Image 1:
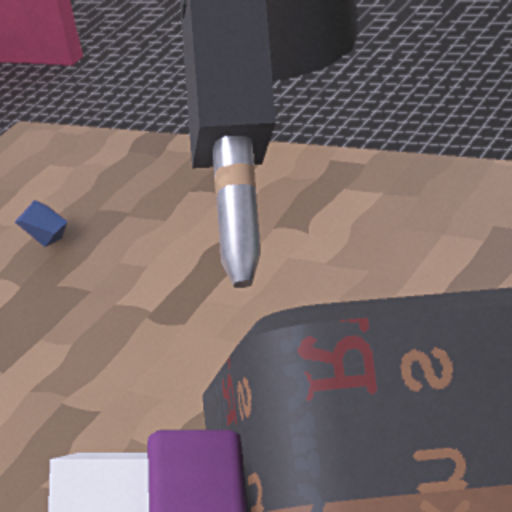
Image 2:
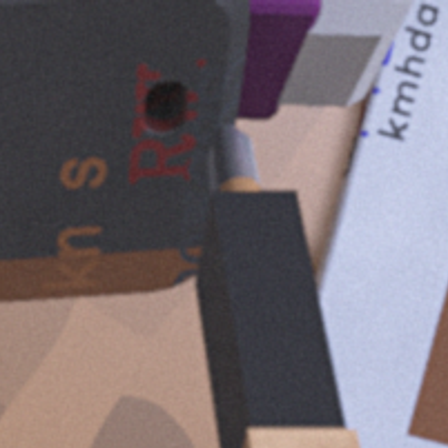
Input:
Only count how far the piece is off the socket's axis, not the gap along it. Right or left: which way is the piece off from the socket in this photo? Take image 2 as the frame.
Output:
It's off to the right.

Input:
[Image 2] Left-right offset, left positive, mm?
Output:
-3.6 mm

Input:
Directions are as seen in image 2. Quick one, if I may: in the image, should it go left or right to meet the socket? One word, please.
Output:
left

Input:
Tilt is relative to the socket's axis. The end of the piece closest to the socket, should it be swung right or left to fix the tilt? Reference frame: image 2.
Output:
It should be swung left.
